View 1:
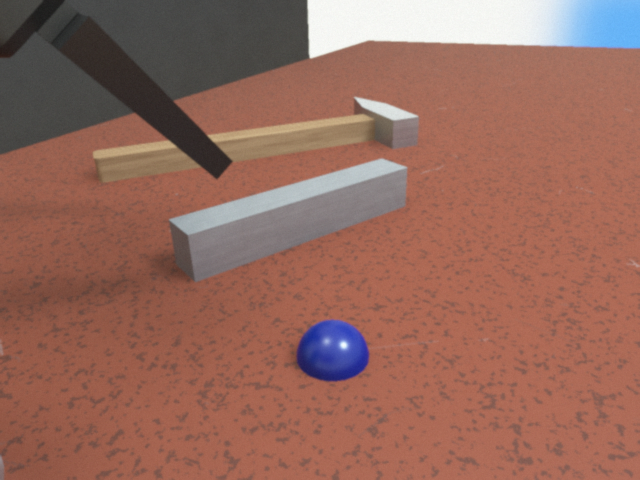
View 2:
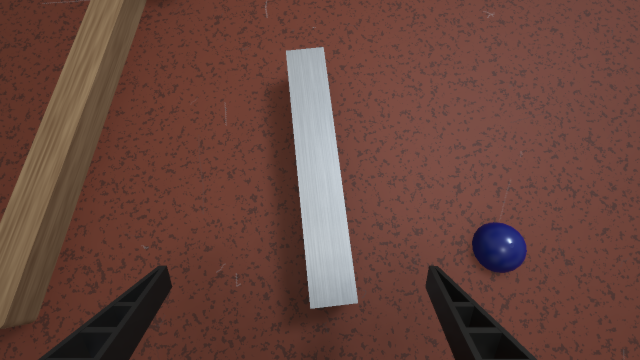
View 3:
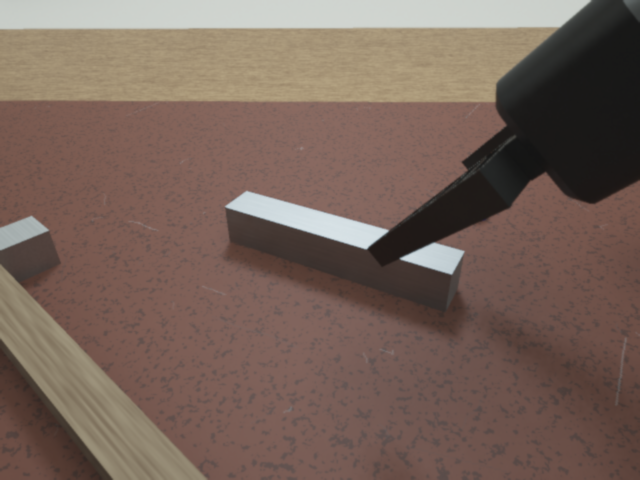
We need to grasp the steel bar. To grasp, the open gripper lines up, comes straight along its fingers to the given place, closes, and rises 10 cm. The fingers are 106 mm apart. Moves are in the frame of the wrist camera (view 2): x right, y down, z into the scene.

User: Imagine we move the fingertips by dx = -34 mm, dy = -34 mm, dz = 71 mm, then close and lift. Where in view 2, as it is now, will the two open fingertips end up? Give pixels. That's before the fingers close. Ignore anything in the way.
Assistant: (170, 189) and (335, 189)

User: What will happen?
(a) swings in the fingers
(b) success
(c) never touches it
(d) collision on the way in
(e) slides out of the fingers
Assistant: d
